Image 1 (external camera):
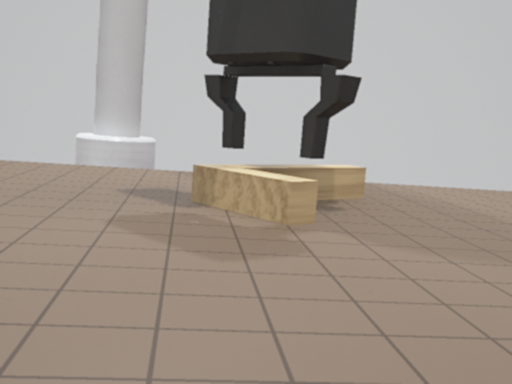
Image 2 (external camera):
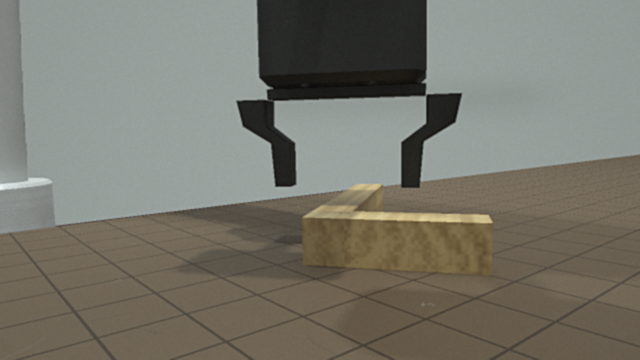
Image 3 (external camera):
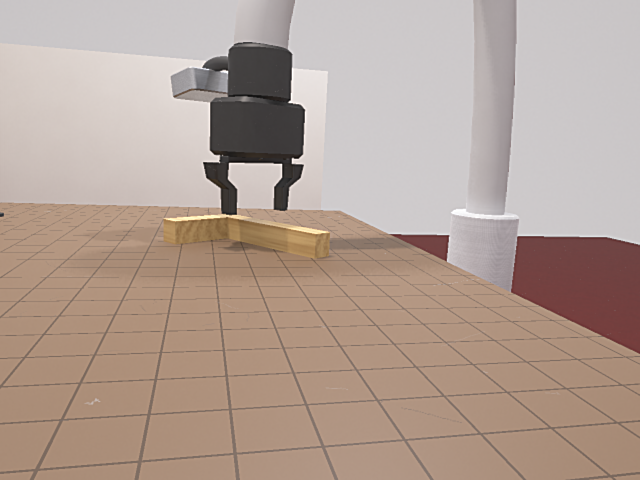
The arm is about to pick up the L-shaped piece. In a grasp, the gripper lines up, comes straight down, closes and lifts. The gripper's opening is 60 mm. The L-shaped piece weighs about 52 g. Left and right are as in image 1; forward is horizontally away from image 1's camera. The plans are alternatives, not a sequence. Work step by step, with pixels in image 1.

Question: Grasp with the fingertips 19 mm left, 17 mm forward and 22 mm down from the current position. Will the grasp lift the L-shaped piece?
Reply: Open fingertips: (209, 176) and (271, 187)
Their height above the table: 9 mm
Way in: a finger hits the L-shaped piece at (280, 168).
Answer: No

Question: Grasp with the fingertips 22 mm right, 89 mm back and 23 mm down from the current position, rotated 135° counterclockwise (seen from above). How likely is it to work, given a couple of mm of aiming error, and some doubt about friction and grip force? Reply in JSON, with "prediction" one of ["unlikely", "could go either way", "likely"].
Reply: Open fingertips: (321, 224) and (310, 205)
Their height above the table: 7 mm
Way in: clear.
The fingers overlap it by 15 mm from their tips.
They only catch its edge, so the first finger pushes it aside.
Answer: {"prediction": "unlikely"}

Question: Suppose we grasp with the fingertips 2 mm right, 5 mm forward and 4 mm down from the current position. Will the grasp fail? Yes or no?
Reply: Open fingertips: (240, 154) and (307, 163)
Their height above the table: 27 mm
Way in: clear.
Between the pads: nothing. They close 5 mm short of it.
Answer: Yes
